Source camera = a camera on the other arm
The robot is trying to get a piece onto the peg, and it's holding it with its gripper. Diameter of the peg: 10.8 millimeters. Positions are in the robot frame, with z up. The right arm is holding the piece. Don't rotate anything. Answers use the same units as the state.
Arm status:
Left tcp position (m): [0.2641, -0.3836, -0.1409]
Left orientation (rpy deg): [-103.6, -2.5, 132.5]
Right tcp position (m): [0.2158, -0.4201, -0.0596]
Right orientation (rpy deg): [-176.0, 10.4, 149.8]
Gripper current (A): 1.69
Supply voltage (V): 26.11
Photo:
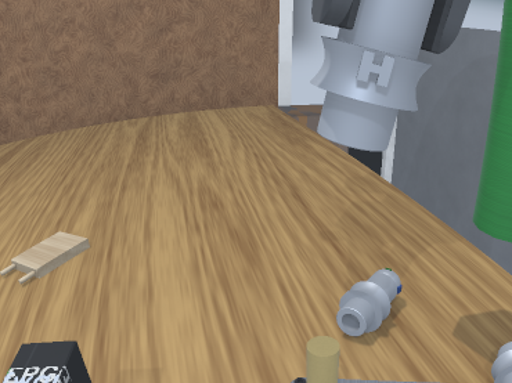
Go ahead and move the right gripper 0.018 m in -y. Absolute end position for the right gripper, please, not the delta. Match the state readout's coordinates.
[0.2158, -0.4381, -0.0596]
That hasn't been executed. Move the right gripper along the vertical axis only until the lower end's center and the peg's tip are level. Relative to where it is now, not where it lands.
[0.0000, 0.0000, -0.0668]
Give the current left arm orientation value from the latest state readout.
[-103.6, -2.5, 132.5]
